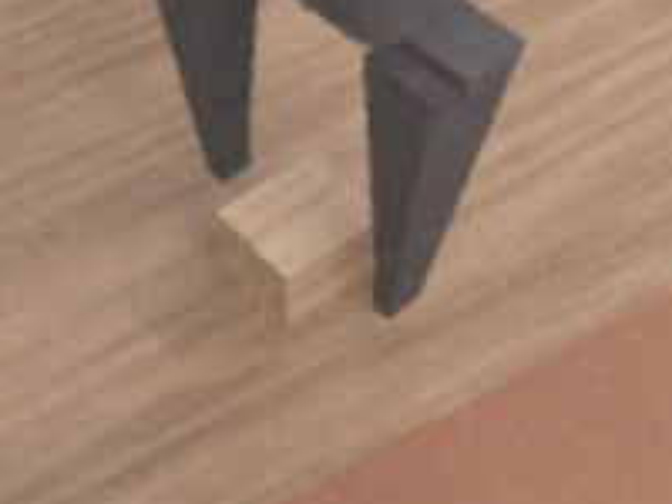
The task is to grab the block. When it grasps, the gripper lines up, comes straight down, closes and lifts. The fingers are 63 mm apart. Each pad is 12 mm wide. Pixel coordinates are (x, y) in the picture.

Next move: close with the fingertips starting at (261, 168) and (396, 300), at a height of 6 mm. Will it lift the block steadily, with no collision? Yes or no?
Yes
